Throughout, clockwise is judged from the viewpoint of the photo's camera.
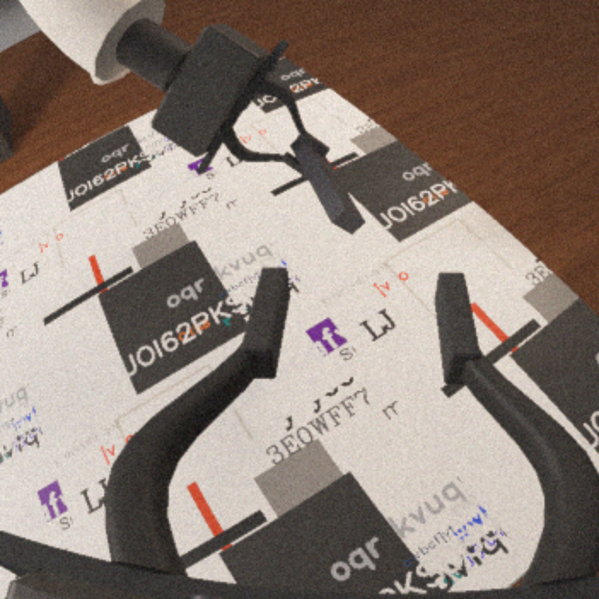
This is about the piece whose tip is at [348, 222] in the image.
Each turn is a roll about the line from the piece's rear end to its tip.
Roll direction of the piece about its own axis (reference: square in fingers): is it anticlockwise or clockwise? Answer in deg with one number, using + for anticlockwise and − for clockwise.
-10.2
